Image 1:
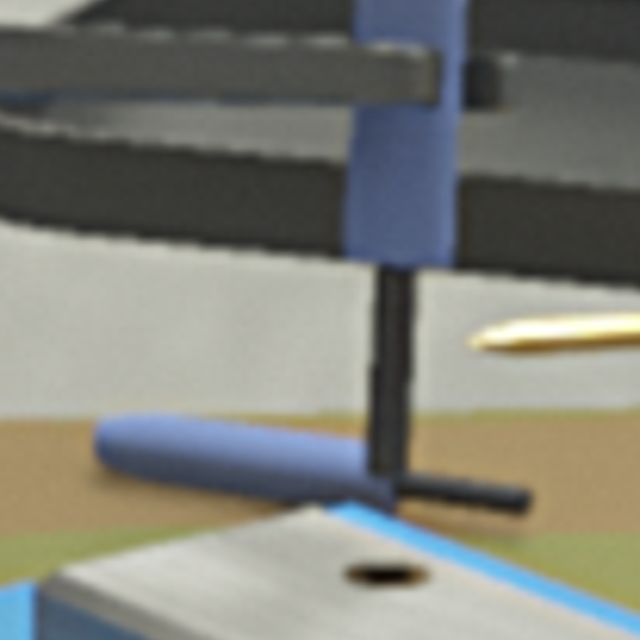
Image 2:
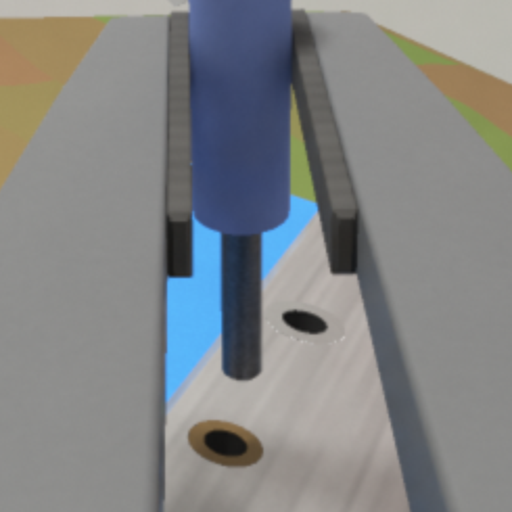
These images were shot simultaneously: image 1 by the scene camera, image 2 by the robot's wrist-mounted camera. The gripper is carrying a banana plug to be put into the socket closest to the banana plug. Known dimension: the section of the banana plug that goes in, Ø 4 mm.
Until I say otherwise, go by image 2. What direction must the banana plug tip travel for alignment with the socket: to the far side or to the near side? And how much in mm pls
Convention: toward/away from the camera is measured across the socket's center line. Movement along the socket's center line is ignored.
Far side, 0.5 mm

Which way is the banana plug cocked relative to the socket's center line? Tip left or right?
Right

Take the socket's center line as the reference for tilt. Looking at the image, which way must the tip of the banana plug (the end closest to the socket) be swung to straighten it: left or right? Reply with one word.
left

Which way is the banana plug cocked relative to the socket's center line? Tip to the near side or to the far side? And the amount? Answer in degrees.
Far side, 7.4°

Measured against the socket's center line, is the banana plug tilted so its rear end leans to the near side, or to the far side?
Near side
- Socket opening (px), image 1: [387, 575]
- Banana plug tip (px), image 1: [385, 479]
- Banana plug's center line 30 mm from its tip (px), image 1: [404, 119]
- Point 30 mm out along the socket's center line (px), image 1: [401, 228]
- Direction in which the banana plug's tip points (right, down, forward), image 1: [-0.05, 1.00, 0.02]
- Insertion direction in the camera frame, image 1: [-0.04, 0.97, 0.25]
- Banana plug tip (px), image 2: [242, 373]
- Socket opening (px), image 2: [225, 443]
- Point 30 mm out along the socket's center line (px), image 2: [289, 167]
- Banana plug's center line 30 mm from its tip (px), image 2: [240, 92]
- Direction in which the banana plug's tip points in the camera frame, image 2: [0.02, 0.94, 0.34]
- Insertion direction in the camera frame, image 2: [-0.19, 0.95, 0.25]
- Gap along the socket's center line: 8.3 mm
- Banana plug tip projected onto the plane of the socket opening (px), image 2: [225, 446]
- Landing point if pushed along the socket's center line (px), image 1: [382, 574]

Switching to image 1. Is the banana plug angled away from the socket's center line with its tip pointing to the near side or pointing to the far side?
Near side

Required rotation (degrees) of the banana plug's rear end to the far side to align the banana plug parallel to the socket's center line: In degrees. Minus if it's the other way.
-13.3
